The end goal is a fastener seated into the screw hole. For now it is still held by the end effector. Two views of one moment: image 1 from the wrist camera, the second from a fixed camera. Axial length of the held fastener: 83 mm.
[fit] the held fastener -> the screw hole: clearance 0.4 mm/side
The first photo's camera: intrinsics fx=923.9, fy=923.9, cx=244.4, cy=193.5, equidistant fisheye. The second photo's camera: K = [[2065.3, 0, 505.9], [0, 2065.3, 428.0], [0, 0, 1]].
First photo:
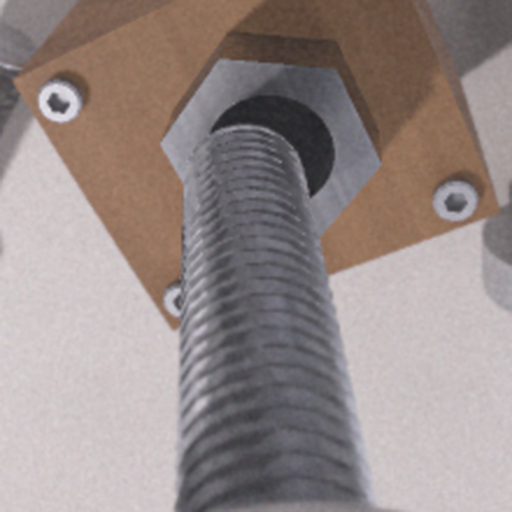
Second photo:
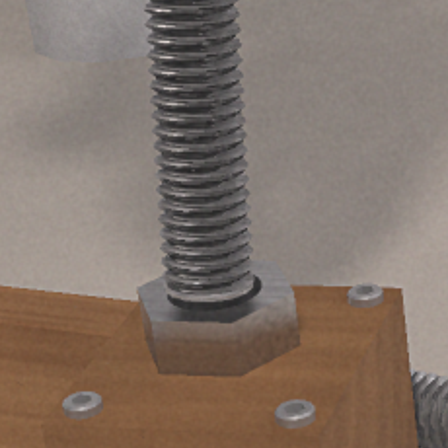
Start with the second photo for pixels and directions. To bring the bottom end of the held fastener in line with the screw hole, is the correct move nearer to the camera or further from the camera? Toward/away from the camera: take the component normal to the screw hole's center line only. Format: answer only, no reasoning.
Further
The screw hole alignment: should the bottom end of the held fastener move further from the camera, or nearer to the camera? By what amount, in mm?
4 mm further
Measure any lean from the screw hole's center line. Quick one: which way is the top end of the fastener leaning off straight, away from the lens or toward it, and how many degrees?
Away from the lens, 6°
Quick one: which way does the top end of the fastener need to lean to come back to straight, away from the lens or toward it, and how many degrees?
Toward the lens, 6°
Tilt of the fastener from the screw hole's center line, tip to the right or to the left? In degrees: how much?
5 degrees left
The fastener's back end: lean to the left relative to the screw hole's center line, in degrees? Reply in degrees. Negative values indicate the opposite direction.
-5
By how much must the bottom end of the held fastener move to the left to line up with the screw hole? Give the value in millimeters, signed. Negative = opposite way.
-1
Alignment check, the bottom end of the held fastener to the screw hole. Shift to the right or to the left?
Right
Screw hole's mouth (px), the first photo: (270, 154)
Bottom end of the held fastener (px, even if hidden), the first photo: (243, 177)
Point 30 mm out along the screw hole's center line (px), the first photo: (251, 286)
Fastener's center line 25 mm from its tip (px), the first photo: (253, 284)
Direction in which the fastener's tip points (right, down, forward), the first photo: [-0.04, -0.47, 0.88]
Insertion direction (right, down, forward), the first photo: [0.09, -0.49, 0.87]
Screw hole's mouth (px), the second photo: (214, 289)
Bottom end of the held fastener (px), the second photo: (209, 288)
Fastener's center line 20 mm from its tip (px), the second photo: (202, 176)
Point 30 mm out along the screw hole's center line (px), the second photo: (190, 129)
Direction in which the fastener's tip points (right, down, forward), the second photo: [0.00, 0.93, 0.38]
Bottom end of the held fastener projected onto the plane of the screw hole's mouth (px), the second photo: (210, 300)
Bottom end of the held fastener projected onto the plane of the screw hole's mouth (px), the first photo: (245, 169)
